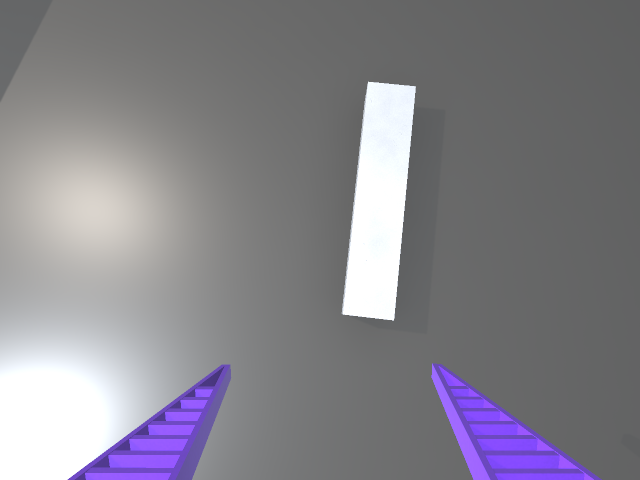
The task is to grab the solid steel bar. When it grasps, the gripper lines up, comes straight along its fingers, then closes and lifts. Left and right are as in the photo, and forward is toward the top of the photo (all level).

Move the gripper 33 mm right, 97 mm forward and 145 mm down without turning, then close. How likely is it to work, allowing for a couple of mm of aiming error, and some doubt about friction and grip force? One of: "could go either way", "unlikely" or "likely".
likely

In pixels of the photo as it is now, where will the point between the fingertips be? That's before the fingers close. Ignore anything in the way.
[376, 201]
